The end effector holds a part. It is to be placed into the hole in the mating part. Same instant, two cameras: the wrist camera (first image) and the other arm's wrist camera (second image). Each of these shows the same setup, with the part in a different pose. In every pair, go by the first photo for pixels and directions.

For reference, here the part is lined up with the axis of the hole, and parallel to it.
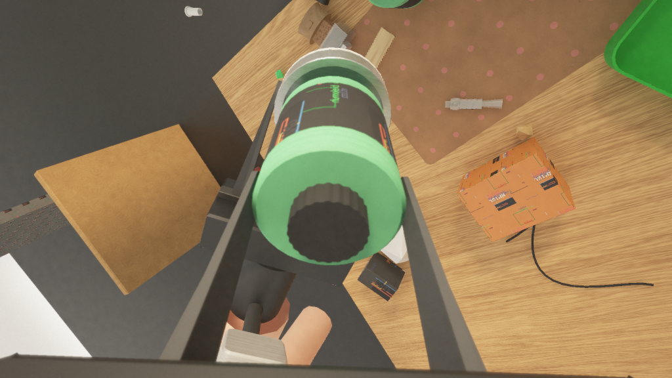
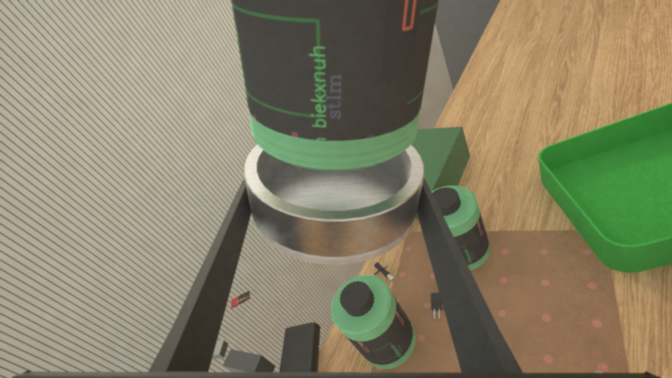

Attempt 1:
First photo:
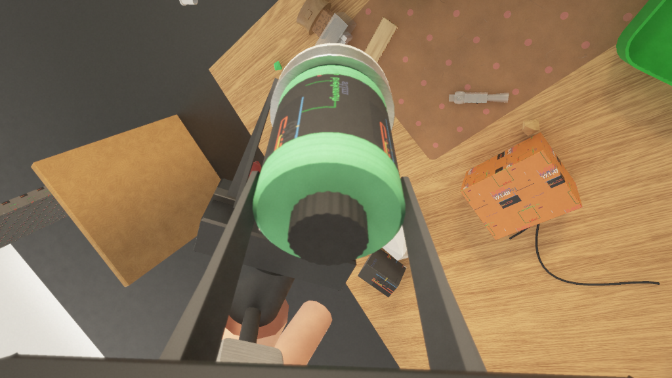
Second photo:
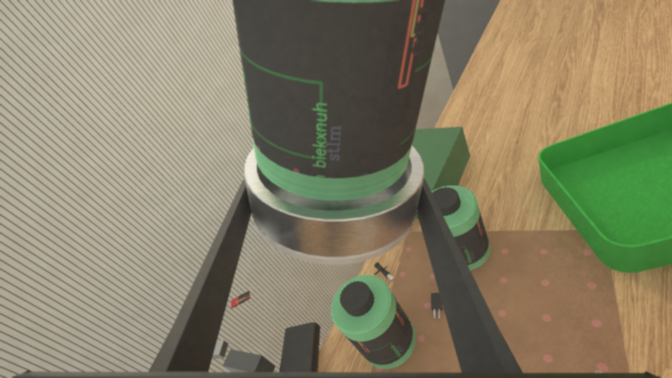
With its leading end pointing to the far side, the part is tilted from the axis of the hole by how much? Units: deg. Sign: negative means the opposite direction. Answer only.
-5
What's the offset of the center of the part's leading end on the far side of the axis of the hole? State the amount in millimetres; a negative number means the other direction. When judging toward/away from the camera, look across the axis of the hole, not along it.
-2.6
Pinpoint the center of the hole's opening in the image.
(332, 118)
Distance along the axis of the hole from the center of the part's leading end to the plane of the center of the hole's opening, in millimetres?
3.0 mm

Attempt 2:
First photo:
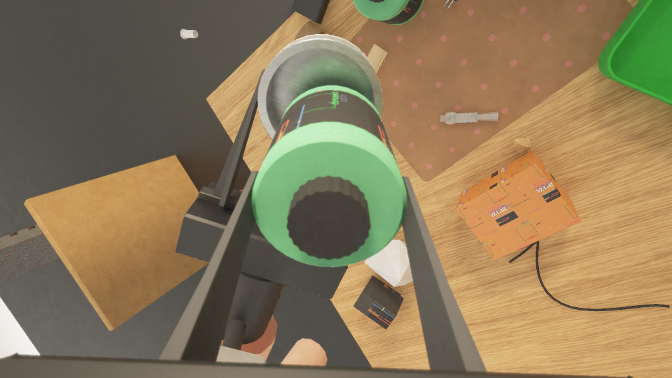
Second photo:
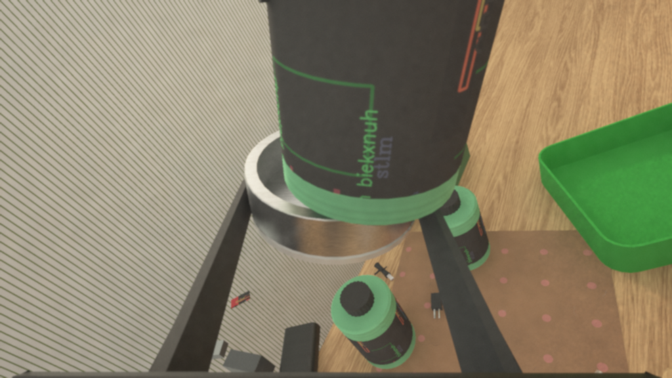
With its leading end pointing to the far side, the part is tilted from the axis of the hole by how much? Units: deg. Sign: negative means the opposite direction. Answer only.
0
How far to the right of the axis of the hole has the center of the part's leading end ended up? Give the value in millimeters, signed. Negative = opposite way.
8.3
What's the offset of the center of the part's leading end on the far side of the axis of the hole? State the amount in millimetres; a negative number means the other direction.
17.8
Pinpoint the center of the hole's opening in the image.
(320, 106)
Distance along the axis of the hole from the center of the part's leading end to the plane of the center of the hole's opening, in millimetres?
4.3 mm
